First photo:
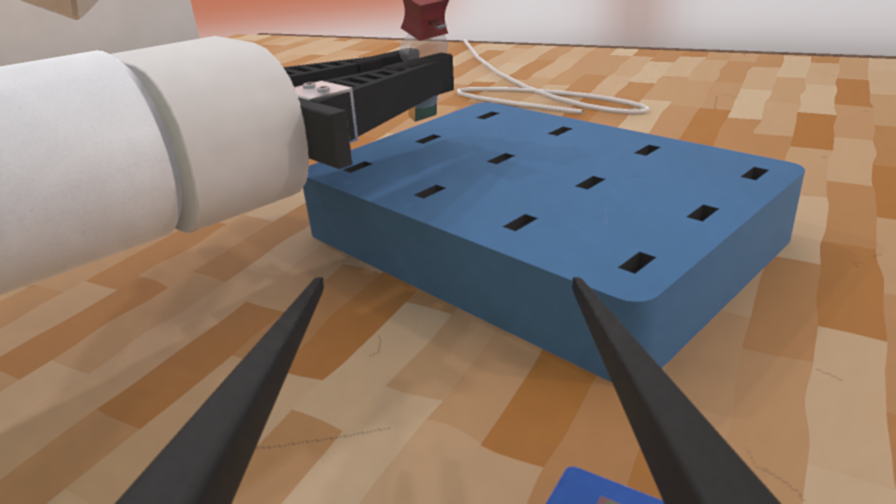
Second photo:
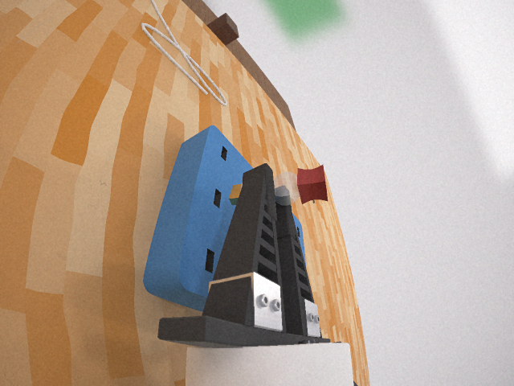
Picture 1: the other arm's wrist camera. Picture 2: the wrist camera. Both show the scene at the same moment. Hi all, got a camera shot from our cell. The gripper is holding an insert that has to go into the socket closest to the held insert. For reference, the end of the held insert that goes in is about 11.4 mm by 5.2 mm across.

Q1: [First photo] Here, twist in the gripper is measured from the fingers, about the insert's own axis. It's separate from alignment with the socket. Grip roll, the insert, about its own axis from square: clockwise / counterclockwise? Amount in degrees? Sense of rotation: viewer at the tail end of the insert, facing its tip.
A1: 10 degrees clockwise
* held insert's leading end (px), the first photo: (422, 116)

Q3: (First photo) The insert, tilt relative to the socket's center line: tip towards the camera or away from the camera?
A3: away

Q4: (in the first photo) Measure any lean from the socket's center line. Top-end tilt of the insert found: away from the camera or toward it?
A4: The top end is tilted 14° toward the camera.
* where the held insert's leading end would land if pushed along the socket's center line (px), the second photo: (217, 201)
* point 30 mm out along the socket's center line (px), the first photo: (422, 71)
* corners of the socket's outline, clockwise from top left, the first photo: (414, 141), (433, 134), (442, 136), (422, 144)
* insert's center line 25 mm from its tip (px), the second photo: (275, 189)

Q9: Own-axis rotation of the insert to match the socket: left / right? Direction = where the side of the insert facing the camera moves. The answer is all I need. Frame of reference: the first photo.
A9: right
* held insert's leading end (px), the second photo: (232, 195)
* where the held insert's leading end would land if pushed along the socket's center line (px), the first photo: (424, 140)
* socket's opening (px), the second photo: (217, 198)
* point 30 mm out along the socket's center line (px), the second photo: (260, 180)
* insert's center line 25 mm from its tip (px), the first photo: (423, 62)
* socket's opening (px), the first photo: (428, 139)

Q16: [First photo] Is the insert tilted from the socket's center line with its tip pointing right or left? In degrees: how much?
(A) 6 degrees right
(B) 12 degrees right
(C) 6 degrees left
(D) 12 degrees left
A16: C

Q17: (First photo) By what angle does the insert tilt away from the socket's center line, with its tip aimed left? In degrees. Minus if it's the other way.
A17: 6

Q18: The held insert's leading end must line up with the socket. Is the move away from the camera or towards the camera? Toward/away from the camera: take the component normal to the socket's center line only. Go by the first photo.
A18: away

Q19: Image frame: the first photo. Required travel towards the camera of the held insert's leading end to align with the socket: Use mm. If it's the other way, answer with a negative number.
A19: -1.5

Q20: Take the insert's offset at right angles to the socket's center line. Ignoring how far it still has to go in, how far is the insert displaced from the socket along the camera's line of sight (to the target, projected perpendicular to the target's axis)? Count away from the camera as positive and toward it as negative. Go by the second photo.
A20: -1.6 mm

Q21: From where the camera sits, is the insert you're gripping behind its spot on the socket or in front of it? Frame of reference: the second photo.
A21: In front
